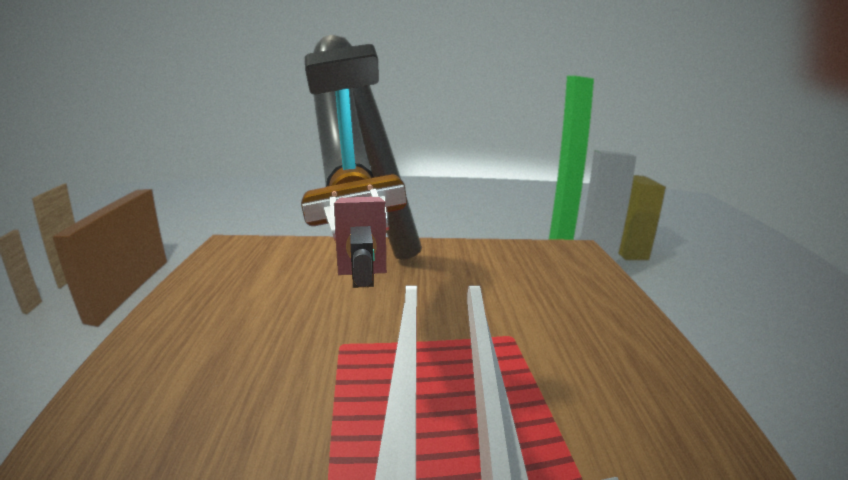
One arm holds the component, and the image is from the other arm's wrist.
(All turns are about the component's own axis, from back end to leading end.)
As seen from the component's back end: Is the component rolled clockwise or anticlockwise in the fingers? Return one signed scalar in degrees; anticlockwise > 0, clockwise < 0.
8
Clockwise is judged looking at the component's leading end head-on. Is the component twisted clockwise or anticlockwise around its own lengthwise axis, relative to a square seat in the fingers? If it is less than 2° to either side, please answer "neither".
Clockwise
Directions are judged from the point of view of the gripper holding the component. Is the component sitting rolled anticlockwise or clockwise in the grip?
Anticlockwise
